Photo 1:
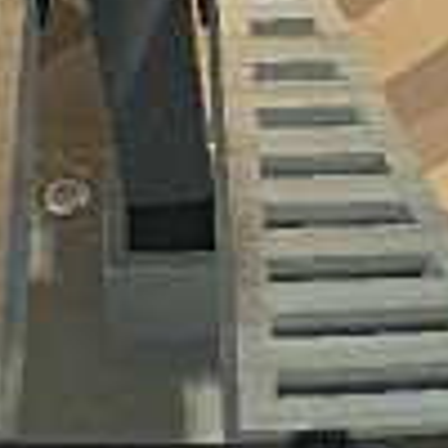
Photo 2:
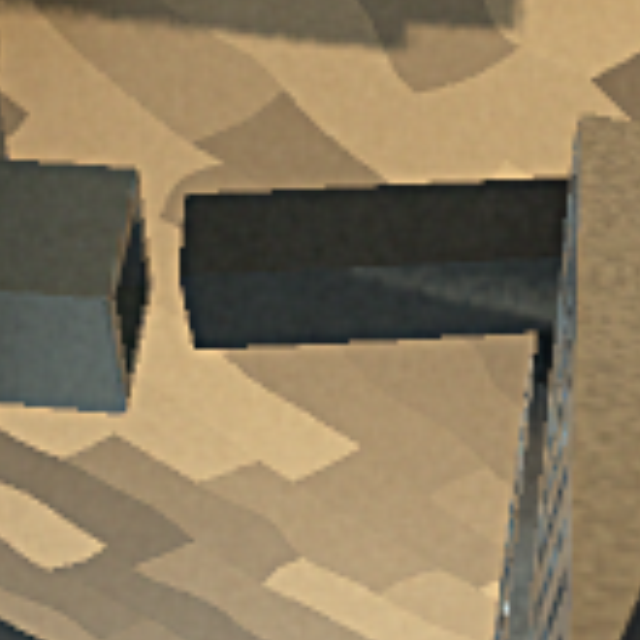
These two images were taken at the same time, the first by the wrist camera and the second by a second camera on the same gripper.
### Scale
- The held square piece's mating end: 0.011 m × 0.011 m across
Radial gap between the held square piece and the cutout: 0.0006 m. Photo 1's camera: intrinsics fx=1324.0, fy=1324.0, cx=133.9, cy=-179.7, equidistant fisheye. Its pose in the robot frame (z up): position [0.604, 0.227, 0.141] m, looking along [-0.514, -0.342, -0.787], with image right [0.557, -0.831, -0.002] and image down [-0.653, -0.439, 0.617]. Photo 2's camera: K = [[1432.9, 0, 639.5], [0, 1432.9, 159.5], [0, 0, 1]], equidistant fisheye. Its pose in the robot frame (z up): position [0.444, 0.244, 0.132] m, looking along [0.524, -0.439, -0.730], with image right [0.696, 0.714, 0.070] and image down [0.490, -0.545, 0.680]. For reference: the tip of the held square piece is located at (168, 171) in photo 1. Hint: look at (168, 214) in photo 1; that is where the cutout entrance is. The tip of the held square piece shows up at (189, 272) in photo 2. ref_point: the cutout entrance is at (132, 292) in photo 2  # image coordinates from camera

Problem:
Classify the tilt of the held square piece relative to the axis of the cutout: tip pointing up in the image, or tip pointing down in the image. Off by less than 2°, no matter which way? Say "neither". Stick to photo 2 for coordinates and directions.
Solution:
Down

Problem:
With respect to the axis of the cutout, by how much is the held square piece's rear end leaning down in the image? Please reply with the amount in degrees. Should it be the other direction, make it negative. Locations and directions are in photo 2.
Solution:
-6

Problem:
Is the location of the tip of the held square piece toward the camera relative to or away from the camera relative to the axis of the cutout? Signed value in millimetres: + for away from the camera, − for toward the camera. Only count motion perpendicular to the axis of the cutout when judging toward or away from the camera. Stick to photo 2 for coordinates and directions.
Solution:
2.3

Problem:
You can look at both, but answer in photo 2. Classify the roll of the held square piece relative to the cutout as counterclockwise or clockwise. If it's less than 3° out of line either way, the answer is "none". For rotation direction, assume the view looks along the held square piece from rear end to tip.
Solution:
none
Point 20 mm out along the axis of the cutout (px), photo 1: (163, 120)
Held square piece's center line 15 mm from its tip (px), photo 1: (155, 90)
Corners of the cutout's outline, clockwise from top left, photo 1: (123, 179), (213, 176), (216, 250), (122, 254)
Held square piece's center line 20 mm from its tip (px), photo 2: (388, 263)
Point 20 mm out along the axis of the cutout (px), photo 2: (332, 306)
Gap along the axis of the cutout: 5.3 mm
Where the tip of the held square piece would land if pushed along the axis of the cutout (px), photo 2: (137, 268)
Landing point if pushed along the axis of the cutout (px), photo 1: (169, 194)

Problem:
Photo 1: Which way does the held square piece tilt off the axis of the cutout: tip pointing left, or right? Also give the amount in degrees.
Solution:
Right, 4°
